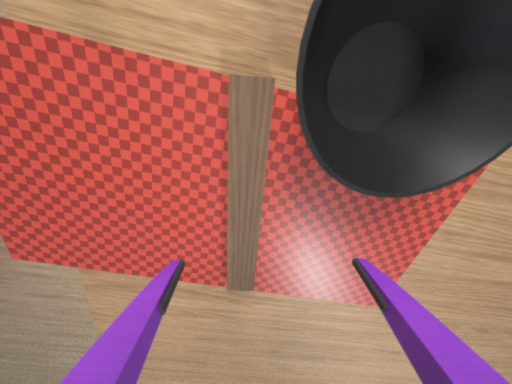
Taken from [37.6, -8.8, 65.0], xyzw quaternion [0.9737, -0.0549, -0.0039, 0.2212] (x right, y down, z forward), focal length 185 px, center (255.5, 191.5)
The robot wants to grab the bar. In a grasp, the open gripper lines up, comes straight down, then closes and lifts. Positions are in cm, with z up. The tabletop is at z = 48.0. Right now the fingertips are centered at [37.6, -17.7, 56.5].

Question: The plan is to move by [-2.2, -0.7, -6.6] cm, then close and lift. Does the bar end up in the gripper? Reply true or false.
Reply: false

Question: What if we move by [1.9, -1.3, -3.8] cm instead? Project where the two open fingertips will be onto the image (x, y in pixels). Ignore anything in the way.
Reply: [226, 235] and [350, 234]

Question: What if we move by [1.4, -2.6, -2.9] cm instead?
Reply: [222, 256] and [348, 255]

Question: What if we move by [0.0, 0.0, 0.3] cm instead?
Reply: [183, 266] and [354, 264]

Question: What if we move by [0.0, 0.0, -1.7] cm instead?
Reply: [193, 243] and [340, 242]

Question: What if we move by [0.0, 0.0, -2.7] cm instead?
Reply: [197, 233] and [334, 232]

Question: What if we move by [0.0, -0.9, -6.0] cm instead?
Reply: [209, 218] and [319, 218]

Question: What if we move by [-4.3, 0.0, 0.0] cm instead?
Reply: [117, 268] and [282, 266]
